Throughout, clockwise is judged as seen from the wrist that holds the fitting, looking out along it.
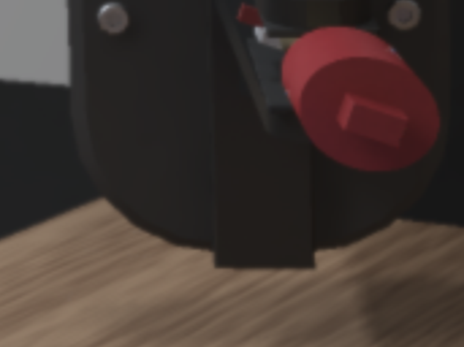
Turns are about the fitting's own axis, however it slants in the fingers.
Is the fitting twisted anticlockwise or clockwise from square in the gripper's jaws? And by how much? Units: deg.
Anticlockwise, 20 degrees
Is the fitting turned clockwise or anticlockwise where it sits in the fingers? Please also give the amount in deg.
Anticlockwise, 20 degrees
